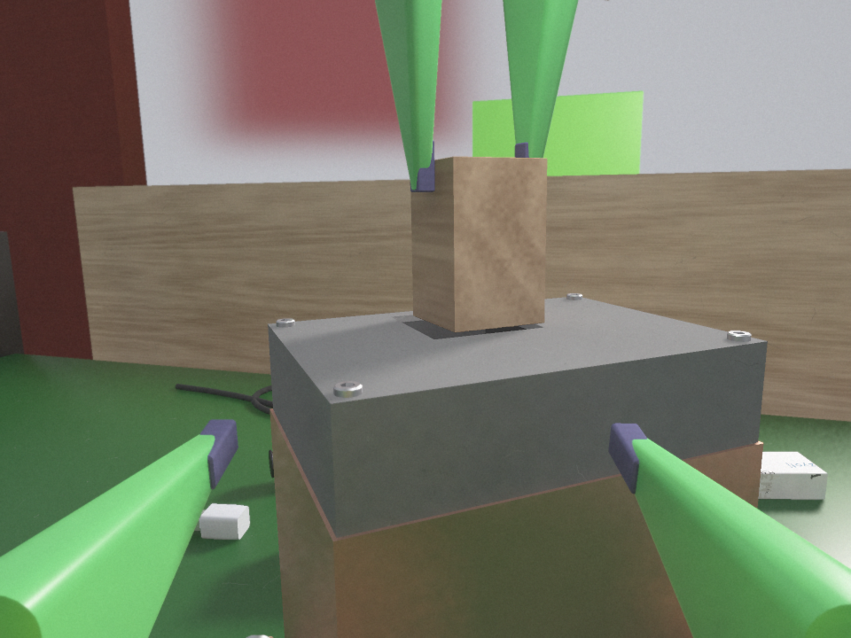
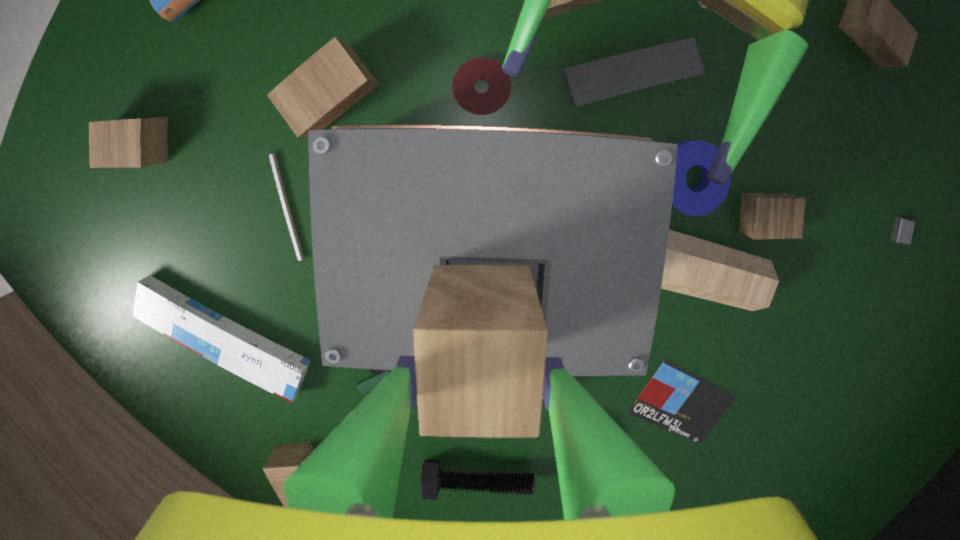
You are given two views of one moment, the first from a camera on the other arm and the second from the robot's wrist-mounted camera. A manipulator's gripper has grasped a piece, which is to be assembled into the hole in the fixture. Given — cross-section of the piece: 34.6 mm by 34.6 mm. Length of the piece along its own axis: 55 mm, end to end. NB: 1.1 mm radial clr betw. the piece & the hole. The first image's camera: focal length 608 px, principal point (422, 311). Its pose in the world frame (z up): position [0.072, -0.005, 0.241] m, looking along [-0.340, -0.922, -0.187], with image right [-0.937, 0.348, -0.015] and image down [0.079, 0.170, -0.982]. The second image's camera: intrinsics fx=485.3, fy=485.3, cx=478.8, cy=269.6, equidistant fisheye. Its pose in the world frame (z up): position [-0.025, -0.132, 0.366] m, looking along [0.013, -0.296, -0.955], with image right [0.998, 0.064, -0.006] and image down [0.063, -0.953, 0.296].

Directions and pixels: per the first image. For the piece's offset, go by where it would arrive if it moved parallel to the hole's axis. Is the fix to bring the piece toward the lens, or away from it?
Toward the lens, 1.7 mm.

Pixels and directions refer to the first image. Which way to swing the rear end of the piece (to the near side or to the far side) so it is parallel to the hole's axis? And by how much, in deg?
Near side, 1°

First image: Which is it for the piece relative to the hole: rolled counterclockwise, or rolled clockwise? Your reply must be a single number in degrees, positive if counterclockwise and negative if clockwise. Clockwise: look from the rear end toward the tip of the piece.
1
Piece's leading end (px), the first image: (476, 319)
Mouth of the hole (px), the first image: (464, 321)
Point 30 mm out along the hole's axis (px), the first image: (463, 237)
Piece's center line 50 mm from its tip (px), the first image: (475, 177)
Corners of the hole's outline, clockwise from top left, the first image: (398, 317), (485, 309), (536, 326), (437, 337)
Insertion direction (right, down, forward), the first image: [0.01, 0.98, 0.19]
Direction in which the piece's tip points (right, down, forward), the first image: [0.02, 0.99, 0.17]
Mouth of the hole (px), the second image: (493, 310)
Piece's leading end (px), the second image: (481, 309)
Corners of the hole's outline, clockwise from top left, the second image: (445, 261), (545, 264), (538, 354), (444, 351)
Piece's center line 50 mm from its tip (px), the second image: (480, 377)
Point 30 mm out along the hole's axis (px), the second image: (495, 345)
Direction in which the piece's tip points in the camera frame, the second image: [0.01, -0.31, 0.95]
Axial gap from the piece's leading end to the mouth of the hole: 0.5 mm
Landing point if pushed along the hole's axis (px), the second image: (481, 308)
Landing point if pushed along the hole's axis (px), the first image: (476, 320)

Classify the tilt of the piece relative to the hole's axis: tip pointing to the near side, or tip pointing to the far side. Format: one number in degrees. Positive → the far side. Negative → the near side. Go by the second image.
-1
